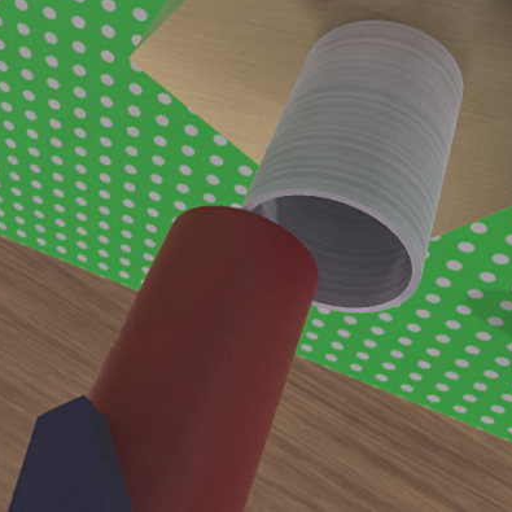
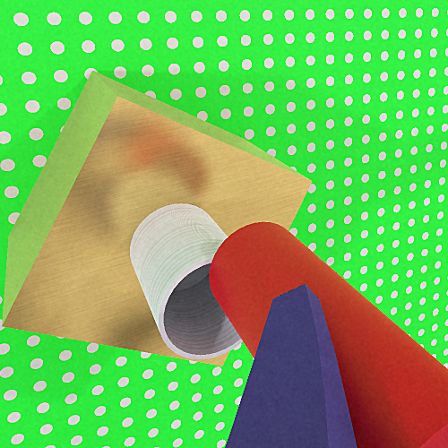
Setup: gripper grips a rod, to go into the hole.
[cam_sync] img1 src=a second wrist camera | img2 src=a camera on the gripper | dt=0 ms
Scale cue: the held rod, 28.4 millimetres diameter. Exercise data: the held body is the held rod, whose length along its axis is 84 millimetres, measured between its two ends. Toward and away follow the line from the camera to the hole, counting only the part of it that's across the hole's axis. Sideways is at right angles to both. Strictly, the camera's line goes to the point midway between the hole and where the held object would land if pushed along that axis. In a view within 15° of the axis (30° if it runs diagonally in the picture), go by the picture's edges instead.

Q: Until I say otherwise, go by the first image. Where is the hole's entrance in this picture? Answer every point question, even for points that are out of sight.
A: (323, 254)

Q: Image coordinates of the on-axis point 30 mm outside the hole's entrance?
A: (271, 408)

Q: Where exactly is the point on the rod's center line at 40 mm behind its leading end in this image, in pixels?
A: (159, 458)

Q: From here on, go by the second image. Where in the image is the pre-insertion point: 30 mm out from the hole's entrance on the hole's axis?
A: (252, 370)

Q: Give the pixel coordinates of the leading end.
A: (256, 267)

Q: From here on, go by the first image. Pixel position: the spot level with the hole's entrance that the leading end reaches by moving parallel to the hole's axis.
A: (241, 257)

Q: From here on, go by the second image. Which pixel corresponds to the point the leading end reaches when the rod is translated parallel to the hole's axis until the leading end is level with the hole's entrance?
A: (256, 267)

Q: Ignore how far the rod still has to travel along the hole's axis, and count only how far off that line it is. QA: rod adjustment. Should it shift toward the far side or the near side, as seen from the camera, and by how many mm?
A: Far side, 2.1 mm

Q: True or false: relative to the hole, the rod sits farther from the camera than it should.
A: False

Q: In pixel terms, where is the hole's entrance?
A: (214, 308)

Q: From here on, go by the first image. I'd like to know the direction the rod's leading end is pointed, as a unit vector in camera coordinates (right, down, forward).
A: [0.41, -0.69, 0.60]

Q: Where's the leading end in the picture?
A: (241, 258)

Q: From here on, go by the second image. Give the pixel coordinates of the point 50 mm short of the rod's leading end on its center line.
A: (343, 367)
